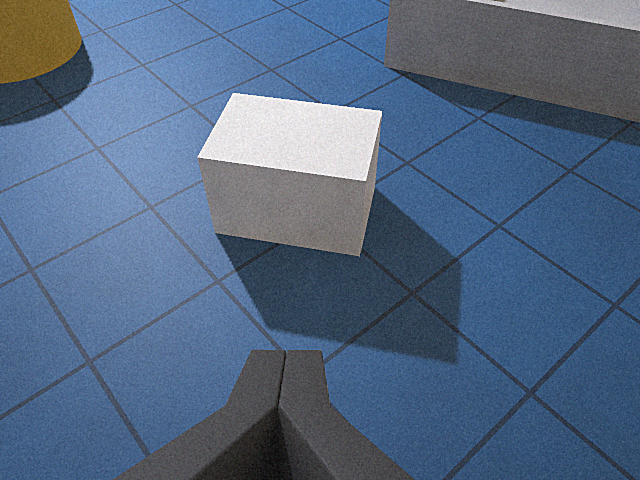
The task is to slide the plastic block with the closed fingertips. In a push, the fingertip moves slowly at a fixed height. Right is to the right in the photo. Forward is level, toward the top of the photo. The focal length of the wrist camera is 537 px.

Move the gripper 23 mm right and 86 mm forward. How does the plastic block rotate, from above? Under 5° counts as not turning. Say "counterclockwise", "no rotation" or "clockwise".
counterclockwise

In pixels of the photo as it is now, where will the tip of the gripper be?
(360, 170)

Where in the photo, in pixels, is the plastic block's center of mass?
(295, 173)

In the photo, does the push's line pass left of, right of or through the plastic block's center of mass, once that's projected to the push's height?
Right of it
